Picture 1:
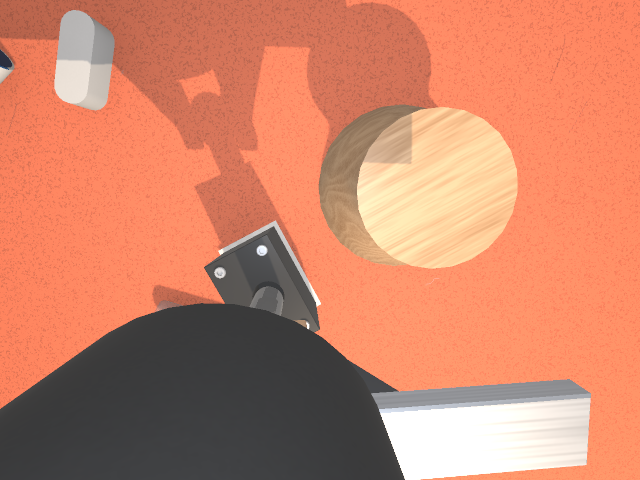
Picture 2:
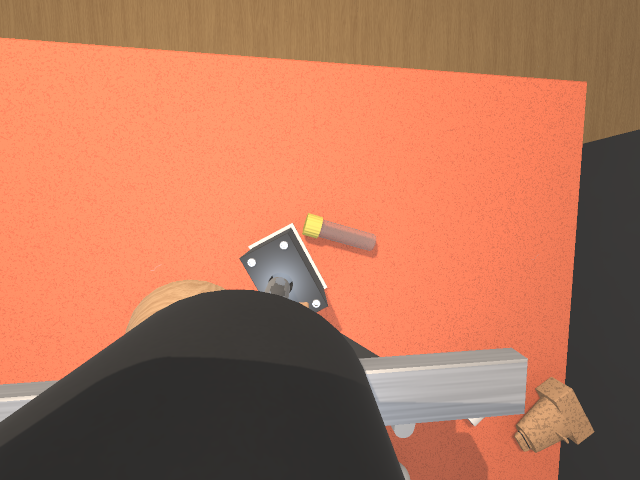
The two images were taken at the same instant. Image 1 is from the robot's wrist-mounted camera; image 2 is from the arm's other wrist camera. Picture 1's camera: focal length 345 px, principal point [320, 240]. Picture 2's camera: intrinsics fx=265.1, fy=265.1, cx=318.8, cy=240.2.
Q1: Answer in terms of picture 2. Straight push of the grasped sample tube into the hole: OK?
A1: Yes. It's lined up and straight, so guide it straight in.

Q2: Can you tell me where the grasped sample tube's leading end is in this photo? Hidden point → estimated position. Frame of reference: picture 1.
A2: [268, 300]

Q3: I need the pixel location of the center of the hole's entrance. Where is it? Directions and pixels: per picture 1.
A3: [268, 296]

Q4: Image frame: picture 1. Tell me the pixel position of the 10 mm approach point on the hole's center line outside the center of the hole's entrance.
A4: [266, 303]

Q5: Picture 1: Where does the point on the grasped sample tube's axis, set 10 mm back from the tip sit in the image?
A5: [266, 307]

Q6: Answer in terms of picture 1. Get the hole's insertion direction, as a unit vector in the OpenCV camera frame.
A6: [-0.06, -0.12, 0.99]

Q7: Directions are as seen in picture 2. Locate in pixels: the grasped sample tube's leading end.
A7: [278, 287]

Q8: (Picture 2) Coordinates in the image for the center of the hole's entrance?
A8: [280, 284]

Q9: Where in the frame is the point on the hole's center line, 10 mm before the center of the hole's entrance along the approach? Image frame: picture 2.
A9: [278, 289]

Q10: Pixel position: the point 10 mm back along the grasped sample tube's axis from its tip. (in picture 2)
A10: [277, 292]

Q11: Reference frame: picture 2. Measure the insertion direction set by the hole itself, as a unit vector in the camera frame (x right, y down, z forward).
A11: [-0.06, -0.12, 0.99]

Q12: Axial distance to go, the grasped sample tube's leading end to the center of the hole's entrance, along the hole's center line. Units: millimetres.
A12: 5.1 mm

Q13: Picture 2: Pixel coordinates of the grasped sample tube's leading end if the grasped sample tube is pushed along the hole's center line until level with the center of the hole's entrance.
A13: [279, 284]

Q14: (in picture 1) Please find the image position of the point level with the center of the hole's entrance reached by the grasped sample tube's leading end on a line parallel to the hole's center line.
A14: [269, 296]

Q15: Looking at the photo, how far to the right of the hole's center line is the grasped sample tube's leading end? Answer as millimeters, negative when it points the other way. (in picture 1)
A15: 0.6
